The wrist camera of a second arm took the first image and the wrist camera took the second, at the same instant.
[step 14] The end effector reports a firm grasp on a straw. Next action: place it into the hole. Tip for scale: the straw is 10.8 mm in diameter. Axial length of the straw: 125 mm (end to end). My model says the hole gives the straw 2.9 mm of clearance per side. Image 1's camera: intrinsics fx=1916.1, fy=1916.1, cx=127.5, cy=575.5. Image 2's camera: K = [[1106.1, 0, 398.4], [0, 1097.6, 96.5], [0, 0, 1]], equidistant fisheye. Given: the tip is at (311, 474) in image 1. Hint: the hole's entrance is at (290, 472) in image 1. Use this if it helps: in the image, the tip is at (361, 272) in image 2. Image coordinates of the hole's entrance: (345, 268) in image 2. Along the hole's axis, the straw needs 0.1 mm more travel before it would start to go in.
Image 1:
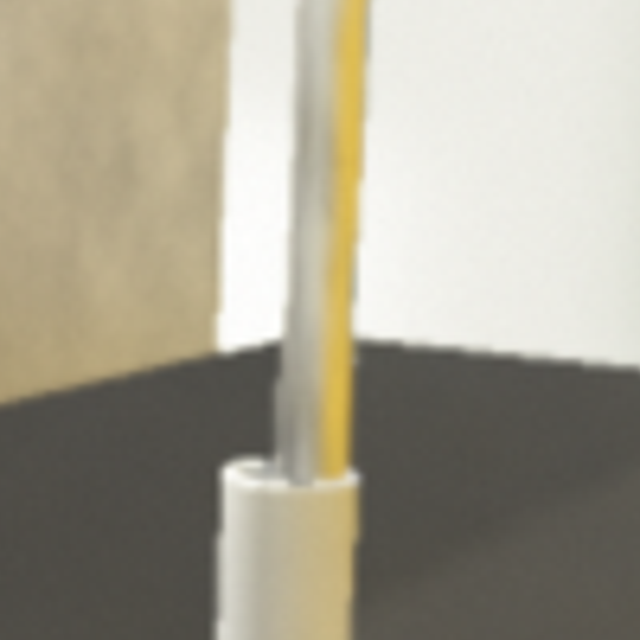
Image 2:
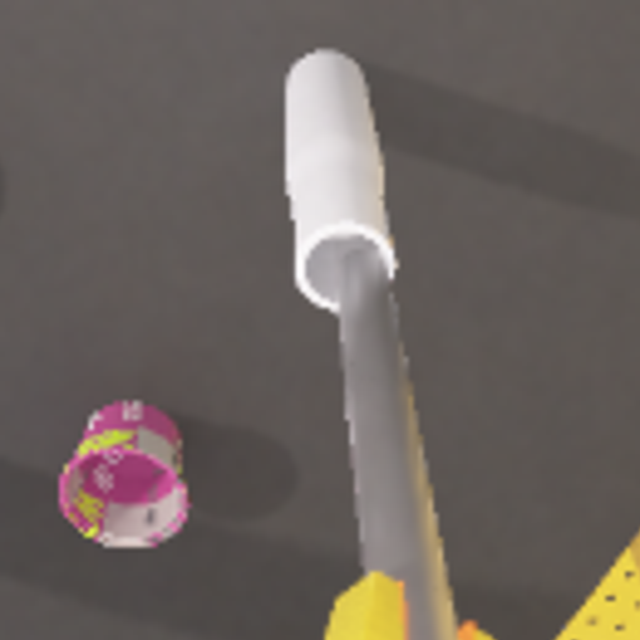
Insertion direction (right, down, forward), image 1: [-0.02, 0.96, 0.27]
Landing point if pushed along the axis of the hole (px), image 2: (361, 272)
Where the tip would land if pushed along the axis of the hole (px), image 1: (311, 475)
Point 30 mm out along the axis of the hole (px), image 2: (354, 346)
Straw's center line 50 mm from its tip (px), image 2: (381, 415)
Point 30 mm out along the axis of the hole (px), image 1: (299, 274)
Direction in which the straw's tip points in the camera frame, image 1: [-0.02, 0.96, 0.27]
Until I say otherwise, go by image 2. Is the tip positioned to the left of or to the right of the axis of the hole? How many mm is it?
Right, 3.1 mm
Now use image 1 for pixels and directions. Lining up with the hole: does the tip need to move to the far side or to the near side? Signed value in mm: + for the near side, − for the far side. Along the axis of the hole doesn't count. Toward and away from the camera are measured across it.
-1.0
